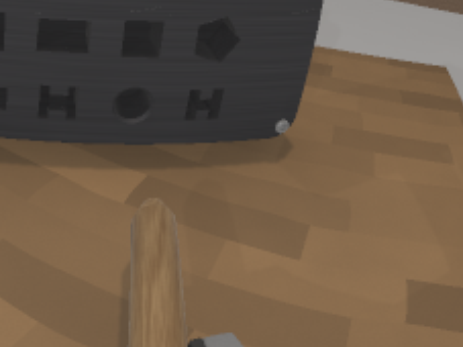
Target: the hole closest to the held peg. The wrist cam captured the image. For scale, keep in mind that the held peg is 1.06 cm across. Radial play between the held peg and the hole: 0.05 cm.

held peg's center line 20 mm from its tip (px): [155, 263]
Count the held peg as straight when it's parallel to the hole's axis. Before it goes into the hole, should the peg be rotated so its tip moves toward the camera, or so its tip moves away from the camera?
It should be rotated so its tip moves toward the camera.
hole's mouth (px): [133, 105]
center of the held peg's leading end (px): [152, 205]
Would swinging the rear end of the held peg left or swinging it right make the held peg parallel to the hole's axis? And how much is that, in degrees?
6° right
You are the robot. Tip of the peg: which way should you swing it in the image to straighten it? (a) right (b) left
b
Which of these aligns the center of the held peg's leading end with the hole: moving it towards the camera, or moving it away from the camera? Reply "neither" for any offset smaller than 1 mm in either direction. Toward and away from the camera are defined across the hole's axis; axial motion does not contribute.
towards
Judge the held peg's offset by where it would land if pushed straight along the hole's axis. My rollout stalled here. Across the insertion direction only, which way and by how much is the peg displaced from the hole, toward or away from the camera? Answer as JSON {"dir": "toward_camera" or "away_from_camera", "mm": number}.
{"dir": "away_from_camera", "mm": 4.8}
